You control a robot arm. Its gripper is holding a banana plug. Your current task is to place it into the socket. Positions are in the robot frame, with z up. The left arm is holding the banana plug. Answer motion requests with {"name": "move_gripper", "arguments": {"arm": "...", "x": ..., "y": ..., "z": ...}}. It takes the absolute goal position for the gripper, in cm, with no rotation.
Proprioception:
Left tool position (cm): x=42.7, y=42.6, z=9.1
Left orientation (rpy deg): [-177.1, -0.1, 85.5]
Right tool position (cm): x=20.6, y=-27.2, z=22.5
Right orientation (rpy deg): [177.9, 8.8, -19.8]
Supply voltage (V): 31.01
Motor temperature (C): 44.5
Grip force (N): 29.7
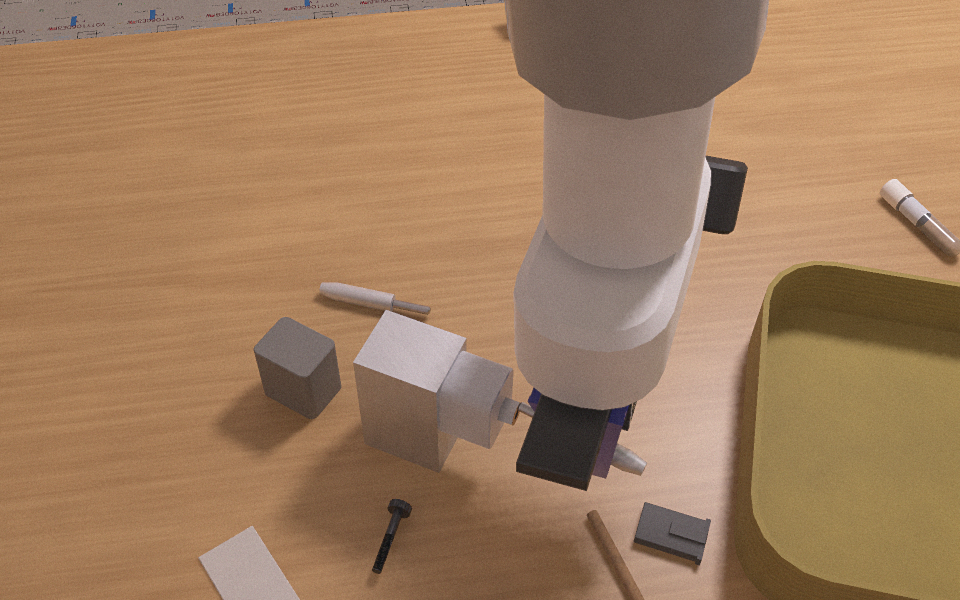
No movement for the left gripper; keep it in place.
{"name": "move_gripper", "arguments": {"arm": "left", "x": 42.7, "y": 42.6, "z": 9.1}}
